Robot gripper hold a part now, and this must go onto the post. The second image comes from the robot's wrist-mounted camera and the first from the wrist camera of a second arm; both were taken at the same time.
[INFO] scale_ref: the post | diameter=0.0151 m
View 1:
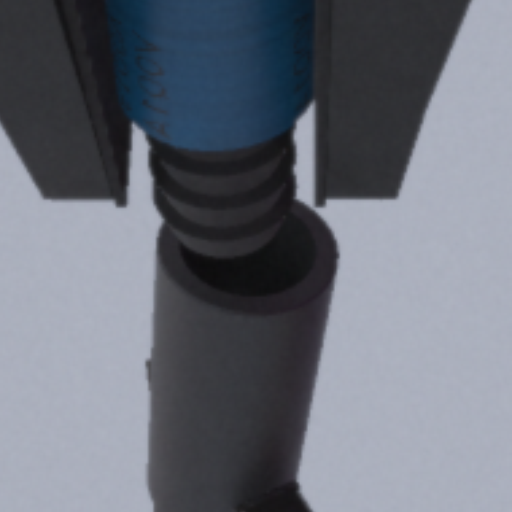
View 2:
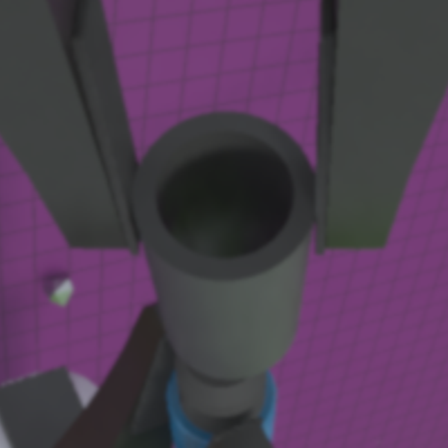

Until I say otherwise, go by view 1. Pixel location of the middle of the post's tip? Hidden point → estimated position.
[226, 214]
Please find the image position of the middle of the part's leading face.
[248, 245]
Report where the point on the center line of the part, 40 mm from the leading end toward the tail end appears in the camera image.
[224, 453]
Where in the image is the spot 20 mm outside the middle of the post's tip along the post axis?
[234, 328]
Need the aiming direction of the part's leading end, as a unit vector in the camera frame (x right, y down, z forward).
[0.11, -0.71, -0.69]
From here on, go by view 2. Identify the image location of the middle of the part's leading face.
[231, 313]
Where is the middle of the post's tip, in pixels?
[221, 352]
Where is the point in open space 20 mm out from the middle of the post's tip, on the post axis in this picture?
[220, 298]
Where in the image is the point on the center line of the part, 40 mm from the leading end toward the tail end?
[225, 214]
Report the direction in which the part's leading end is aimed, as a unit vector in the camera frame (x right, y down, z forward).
[-0.04, 0.32, 0.95]
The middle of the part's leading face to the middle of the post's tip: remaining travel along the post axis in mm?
8 mm
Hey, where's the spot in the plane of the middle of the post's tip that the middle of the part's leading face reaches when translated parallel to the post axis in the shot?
[231, 335]
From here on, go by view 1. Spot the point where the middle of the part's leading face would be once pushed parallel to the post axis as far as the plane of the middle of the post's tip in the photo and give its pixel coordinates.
[245, 195]
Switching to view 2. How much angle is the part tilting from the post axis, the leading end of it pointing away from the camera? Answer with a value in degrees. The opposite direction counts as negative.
8
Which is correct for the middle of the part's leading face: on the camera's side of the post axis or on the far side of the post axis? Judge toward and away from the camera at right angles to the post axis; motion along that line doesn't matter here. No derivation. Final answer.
Far side
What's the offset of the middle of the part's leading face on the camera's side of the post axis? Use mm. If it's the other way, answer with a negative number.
-3
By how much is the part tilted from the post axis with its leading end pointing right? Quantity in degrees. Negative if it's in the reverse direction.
1
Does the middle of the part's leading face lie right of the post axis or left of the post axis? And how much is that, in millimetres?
Right, 2 mm
